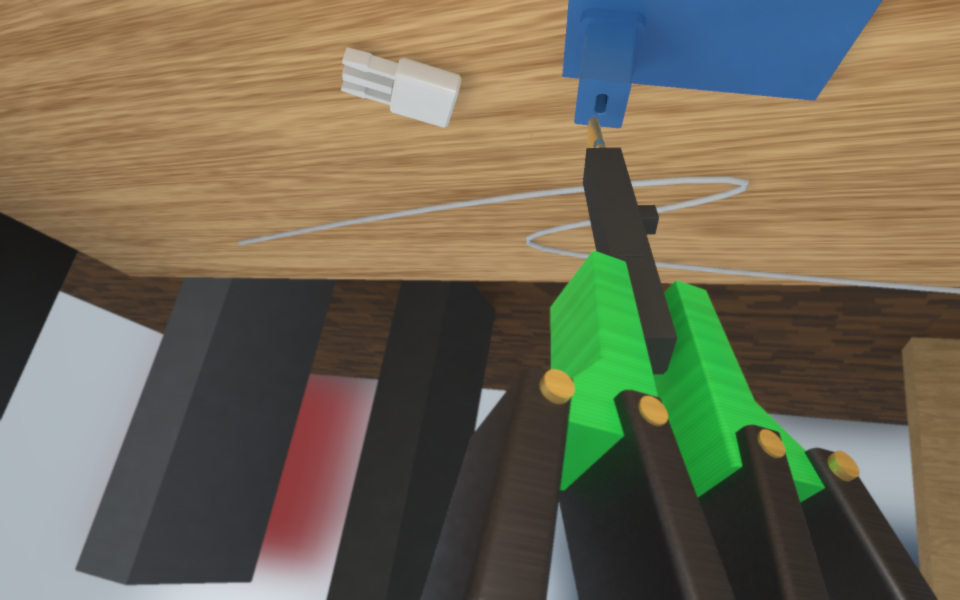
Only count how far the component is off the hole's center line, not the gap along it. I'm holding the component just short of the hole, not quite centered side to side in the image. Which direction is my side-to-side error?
Leftward.
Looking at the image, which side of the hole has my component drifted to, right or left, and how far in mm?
Left, 2 mm
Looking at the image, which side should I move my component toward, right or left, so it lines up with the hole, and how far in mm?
Right, 2 mm
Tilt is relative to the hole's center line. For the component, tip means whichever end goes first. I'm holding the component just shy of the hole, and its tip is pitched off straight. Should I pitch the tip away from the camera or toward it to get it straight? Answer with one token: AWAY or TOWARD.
TOWARD
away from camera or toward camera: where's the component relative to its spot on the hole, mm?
away from camera, 3 mm
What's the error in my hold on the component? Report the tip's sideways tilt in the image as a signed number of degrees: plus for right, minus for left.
-11°
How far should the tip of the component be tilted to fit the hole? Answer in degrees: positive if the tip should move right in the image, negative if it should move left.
+11°
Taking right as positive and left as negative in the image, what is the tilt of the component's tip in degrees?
-11°
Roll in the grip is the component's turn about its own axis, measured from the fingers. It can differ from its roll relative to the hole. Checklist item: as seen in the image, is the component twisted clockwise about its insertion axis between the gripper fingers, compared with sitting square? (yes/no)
No
